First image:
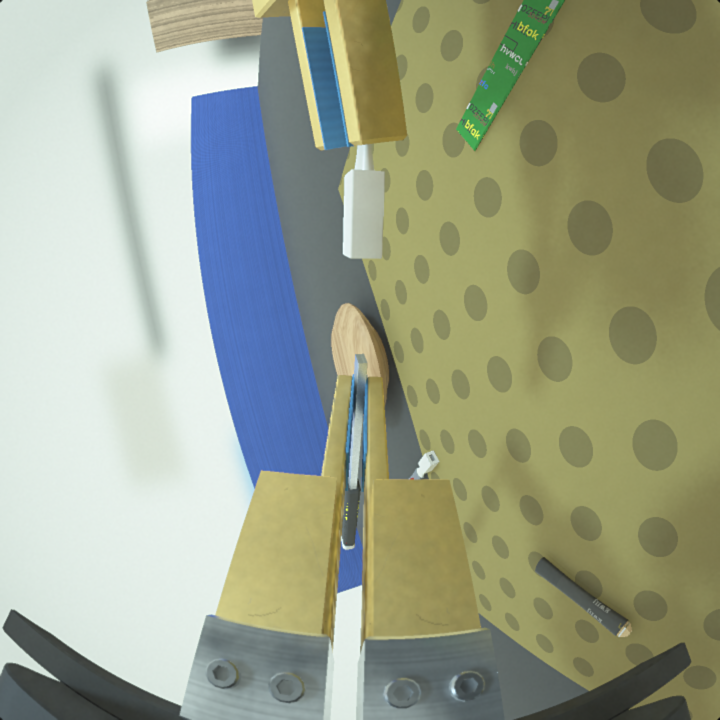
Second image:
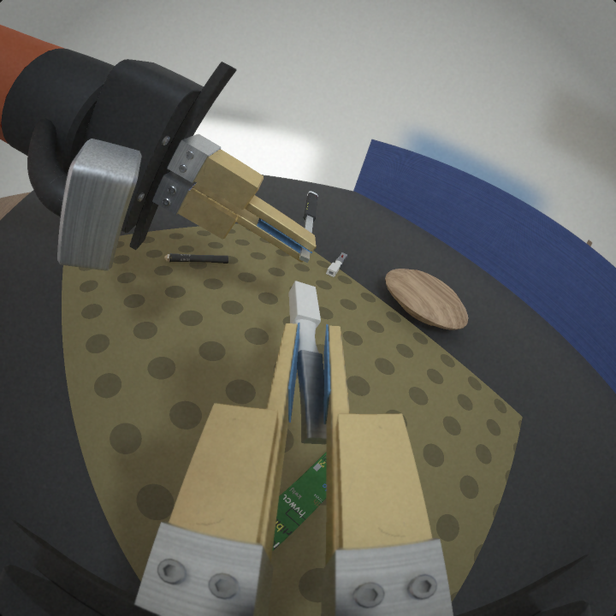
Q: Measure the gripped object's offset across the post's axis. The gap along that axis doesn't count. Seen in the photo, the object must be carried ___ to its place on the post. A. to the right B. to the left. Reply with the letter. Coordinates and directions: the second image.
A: B
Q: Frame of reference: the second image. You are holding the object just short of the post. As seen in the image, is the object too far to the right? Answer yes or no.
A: Yes
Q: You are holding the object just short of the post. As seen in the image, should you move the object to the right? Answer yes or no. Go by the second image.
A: No
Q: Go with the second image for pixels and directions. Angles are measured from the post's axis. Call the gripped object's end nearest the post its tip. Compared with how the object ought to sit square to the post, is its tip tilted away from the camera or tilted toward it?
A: Toward it
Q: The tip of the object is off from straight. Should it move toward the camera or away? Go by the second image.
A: away
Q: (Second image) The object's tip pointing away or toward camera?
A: toward
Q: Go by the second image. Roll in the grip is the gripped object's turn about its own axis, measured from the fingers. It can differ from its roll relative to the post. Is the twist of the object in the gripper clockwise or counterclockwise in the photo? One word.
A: clockwise
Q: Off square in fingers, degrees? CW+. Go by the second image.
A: +24°
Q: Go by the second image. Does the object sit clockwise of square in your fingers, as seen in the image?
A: Yes
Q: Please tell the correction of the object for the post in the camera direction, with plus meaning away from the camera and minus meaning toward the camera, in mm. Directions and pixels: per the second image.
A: +1.6 mm
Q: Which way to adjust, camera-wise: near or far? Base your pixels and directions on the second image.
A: Far.
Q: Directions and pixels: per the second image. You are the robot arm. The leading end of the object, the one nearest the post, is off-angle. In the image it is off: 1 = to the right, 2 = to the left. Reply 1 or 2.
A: 2
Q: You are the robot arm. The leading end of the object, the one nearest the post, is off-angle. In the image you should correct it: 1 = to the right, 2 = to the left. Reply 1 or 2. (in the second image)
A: 1
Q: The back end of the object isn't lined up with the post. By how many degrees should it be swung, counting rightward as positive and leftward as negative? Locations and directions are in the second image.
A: -8°
